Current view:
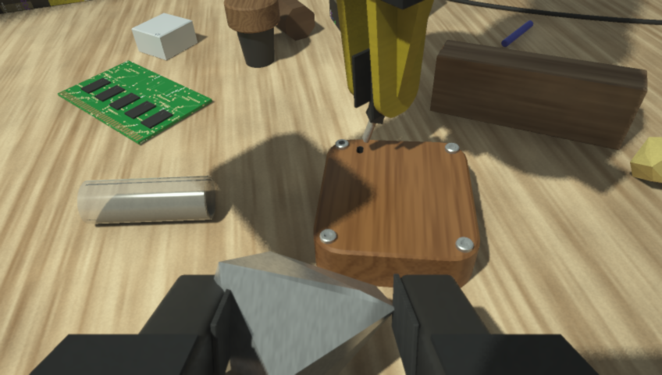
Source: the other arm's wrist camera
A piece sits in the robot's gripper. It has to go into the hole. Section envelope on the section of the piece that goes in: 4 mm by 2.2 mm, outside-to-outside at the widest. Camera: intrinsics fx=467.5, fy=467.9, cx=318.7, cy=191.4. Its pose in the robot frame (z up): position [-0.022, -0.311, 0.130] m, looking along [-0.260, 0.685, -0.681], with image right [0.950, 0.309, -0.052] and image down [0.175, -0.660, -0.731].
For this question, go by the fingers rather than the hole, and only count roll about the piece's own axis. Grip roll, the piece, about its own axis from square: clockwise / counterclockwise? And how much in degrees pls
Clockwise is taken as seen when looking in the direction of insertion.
Hard to tell from this view: probably between 53° clockwise and 17° clockwise. A closer look or another angle would help.
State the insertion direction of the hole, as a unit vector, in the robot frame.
[0.00, 0.00, -1.00]
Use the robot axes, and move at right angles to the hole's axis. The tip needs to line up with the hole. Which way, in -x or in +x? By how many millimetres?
-x, 2.4 mm
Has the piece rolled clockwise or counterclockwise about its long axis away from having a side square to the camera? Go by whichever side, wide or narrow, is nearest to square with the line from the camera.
Counterclockwise
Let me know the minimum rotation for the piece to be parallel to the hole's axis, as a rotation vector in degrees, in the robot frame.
[7, -16, 0]
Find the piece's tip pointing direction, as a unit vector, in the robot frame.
[-0.28, -0.12, -0.95]
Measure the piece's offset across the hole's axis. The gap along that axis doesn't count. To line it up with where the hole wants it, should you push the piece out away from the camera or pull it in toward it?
Push out
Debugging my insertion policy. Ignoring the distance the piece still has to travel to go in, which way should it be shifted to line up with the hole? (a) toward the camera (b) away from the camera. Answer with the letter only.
b
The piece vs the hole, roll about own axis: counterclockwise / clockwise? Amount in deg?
Can't tell exactly from this view: probably between 14° clockwise and 23° counterclockwise. I'd look again from closer, or from another side.
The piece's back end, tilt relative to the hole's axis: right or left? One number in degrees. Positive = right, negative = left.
17
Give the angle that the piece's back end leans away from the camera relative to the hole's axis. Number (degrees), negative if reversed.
3
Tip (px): [365, 139]
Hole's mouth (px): [360, 149]
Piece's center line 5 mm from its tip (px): [369, 129]
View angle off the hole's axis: 52°
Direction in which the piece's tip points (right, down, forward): [-0.25, 0.73, 0.64]
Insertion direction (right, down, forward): [0.05, 0.73, 0.68]
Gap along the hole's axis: 6.1 mm
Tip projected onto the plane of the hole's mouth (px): [365, 152]
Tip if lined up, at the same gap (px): [360, 137]
